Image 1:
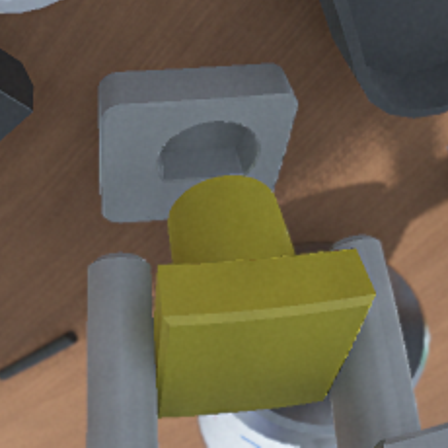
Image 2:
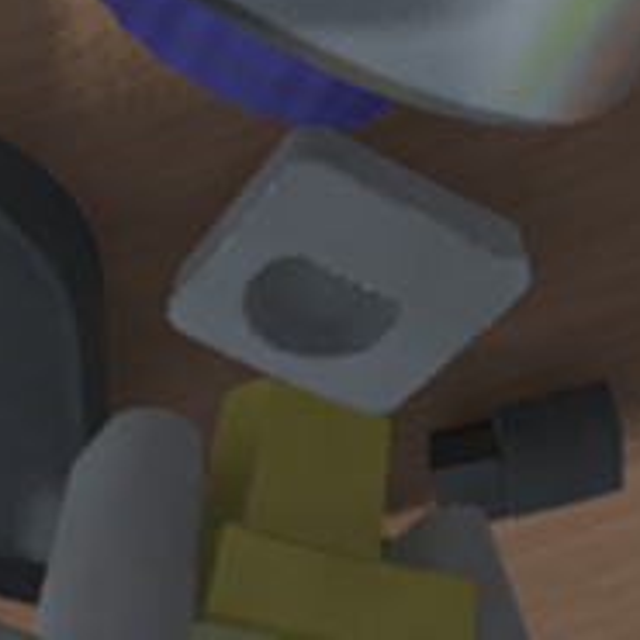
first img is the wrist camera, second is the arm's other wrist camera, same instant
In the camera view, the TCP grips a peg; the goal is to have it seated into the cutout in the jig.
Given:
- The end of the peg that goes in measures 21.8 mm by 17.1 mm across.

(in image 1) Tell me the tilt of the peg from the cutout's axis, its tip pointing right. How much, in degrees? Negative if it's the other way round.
1
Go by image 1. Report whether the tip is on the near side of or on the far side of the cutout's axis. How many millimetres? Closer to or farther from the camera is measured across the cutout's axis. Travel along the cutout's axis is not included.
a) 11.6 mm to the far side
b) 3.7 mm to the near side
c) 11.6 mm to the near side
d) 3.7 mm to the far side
b
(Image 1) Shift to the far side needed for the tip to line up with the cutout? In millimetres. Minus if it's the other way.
3.7
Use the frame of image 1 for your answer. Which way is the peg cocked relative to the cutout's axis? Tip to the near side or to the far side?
Far side
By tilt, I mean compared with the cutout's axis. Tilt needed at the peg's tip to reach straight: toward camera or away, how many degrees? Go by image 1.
Toward, 11°
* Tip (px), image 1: (223, 217)
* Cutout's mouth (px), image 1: (208, 159)
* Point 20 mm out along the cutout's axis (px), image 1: (227, 232)
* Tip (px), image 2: (306, 416)
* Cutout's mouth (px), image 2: (321, 309)
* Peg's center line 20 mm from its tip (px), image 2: (285, 549)
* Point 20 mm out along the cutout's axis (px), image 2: (313, 408)
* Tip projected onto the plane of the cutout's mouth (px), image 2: (314, 325)
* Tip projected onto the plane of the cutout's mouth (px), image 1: (205, 149)
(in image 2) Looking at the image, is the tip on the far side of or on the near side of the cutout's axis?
Far side
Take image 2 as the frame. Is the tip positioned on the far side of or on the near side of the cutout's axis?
Far side
